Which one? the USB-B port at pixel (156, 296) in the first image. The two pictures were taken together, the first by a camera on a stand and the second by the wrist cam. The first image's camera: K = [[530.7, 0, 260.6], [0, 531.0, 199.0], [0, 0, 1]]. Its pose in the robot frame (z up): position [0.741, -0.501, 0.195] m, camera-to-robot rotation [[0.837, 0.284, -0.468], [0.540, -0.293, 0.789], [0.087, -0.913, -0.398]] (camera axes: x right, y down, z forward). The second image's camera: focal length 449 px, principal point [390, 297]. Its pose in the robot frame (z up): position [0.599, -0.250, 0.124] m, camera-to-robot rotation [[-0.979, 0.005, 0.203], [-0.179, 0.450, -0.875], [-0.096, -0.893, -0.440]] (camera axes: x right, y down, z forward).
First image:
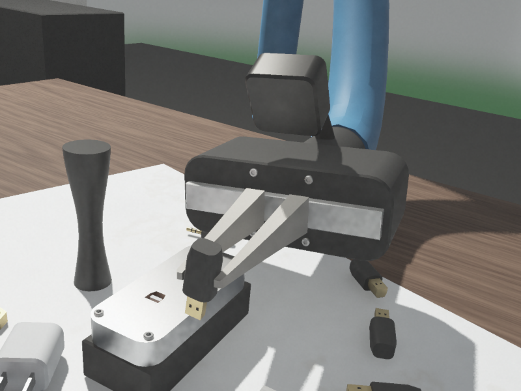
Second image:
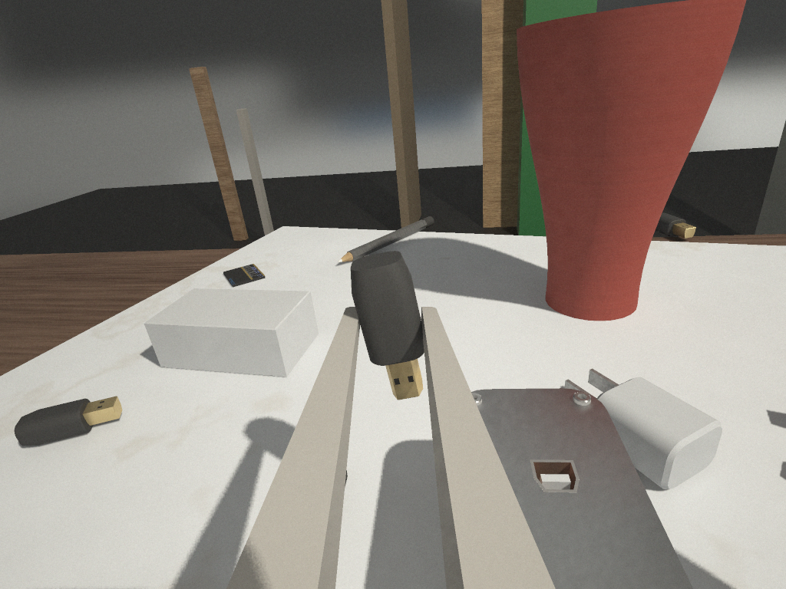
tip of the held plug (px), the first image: [196, 312]
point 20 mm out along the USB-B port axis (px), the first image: [156, 262]
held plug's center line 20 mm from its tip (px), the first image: [201, 277]
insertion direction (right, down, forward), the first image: [-0.09, 0.91, 0.40]
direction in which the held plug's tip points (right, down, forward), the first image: [-0.18, 0.86, 0.48]
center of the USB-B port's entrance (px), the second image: [555, 475]
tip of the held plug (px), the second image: [408, 390]
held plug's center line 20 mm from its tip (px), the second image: [391, 323]
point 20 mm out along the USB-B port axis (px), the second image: [561, 408]
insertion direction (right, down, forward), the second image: [0.10, 0.89, 0.44]
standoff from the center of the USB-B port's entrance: 13.6 mm
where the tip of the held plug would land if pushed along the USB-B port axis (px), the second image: [412, 430]
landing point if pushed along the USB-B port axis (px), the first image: [195, 336]

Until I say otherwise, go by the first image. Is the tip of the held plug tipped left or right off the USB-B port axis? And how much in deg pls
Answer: 5° left

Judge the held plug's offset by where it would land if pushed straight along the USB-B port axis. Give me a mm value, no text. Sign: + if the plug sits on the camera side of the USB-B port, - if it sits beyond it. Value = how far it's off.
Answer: 32.5

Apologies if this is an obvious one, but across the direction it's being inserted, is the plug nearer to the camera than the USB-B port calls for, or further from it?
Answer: nearer

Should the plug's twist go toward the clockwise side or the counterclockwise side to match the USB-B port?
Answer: clockwise

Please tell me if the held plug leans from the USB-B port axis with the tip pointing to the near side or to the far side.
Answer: far side

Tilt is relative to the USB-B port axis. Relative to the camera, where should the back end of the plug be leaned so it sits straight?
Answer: Away from the camera
